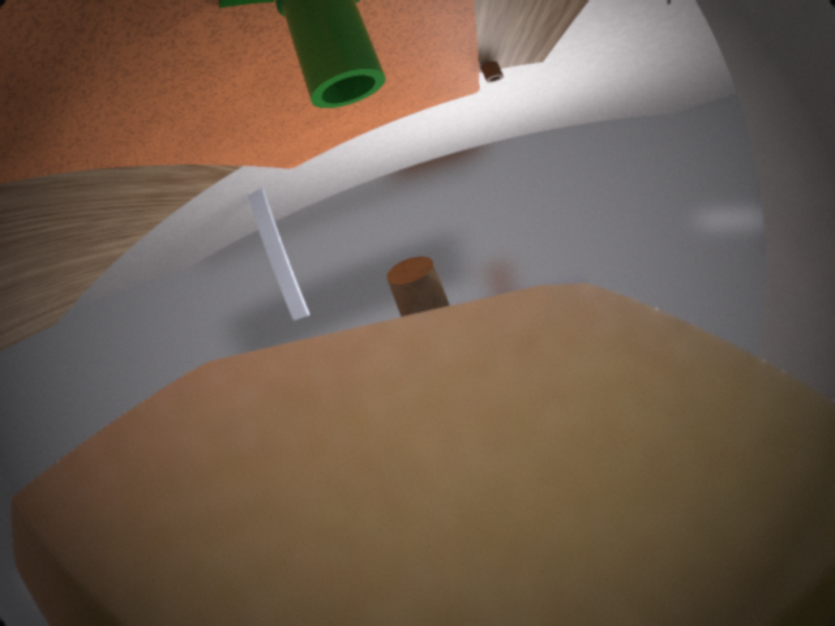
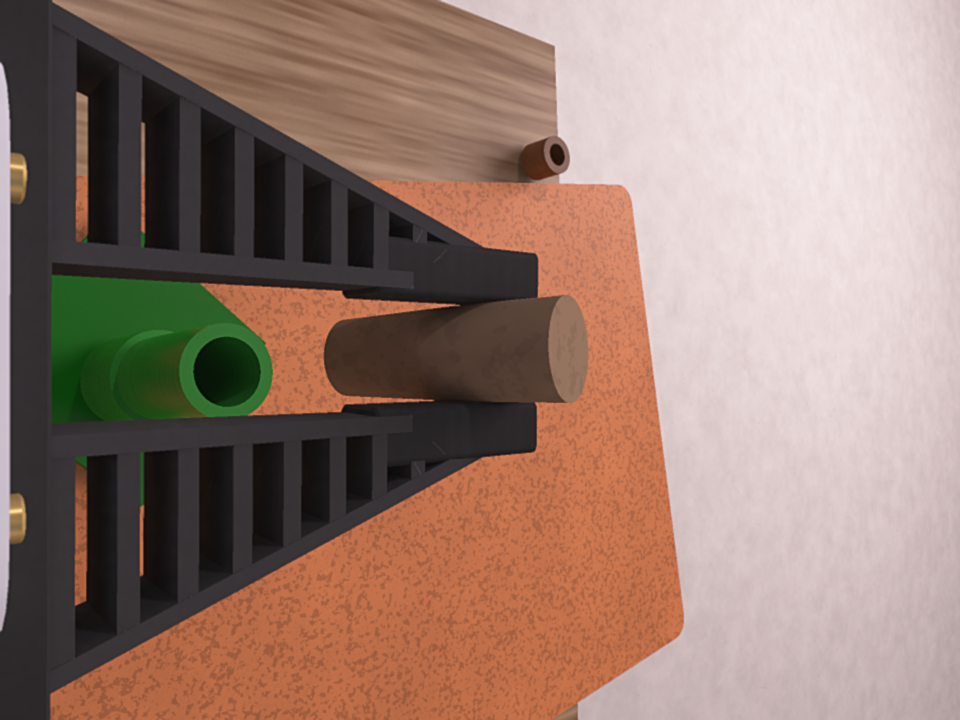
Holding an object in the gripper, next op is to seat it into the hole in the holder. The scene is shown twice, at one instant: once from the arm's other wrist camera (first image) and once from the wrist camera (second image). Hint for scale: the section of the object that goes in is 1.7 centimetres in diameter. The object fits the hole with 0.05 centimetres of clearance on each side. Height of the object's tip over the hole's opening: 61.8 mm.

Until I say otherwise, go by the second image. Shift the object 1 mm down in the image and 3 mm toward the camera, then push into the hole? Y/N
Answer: No. That move goes the wrong way. Swing the object's rear end 3 deg up in the image and 20 deg toward the camera, pivoting on its tip. Shift the object 1 mm down in the image and 3 mm away from the camera. Then slide it straight in.
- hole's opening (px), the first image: (348, 89)
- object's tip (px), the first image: (409, 269)
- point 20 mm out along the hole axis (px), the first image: (366, 142)
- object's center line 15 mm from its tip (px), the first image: (424, 307)
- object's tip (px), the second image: (348, 357)
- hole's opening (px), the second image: (228, 371)
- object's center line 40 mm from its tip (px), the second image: (538, 350)
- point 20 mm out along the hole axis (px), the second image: (264, 368)
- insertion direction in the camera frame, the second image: [-0.67, 0.05, 0.74]
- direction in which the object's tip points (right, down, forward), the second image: [-0.88, 0.03, 0.47]
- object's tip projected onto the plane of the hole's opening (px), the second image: (214, 370)
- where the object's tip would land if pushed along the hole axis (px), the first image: (346, 85)
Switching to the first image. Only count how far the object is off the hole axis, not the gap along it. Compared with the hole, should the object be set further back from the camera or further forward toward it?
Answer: Further back
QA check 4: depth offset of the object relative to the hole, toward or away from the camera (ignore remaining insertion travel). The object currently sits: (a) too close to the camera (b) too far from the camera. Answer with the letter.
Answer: a
